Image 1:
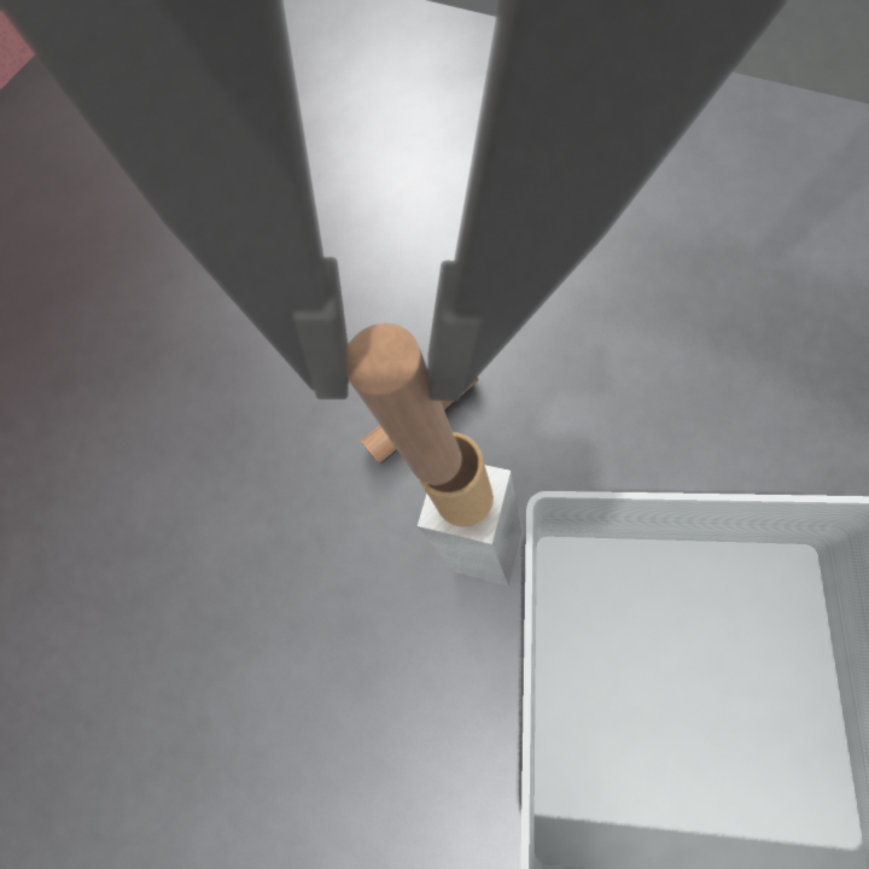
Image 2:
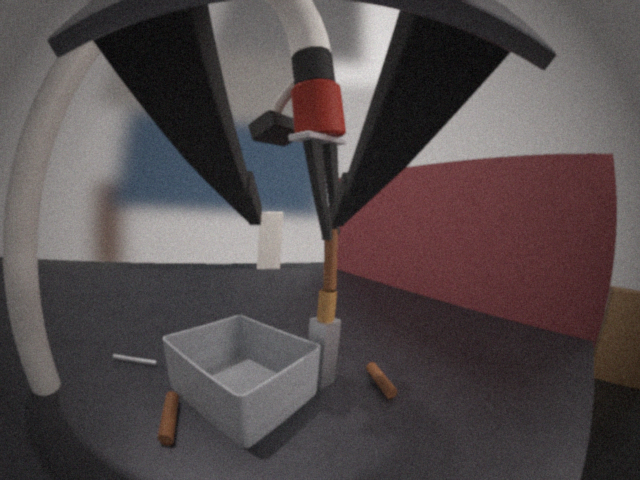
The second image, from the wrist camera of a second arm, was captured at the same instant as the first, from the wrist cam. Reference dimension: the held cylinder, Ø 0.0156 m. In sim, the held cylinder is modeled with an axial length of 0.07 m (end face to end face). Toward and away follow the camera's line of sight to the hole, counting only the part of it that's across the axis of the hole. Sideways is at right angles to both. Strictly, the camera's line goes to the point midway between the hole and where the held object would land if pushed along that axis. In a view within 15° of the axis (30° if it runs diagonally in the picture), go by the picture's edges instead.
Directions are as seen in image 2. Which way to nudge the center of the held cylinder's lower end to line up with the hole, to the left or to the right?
Left
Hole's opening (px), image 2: (328,290)
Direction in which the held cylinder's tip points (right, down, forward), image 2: [-0.02, 1.00, 0.05]
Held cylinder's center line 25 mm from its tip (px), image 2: (330,267)
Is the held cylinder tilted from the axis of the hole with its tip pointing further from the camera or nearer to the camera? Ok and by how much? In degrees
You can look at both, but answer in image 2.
0.6° nearer
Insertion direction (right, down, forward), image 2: [-0.07, 1.00, 0.06]
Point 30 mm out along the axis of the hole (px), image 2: (330,266)
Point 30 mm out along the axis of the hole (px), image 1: (431,425)
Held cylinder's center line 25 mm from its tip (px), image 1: (421,432)
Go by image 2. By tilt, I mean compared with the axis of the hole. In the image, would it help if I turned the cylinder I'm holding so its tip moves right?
No
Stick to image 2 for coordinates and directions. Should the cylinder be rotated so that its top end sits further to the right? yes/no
yes
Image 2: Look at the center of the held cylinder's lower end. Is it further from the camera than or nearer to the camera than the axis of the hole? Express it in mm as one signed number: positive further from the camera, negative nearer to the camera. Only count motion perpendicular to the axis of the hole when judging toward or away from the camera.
3.0
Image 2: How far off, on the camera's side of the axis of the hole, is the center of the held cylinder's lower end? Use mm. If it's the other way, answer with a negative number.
-3.0
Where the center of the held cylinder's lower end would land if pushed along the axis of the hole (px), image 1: (437,463)
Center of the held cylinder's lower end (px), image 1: (435,460)
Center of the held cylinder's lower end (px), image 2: (329,287)
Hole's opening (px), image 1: (448,463)
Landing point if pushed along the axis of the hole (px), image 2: (329,290)
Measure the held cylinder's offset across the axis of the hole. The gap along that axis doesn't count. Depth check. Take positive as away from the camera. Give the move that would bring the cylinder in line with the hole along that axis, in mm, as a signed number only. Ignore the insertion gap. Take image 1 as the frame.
-1.6
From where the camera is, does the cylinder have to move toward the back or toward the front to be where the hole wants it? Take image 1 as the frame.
front
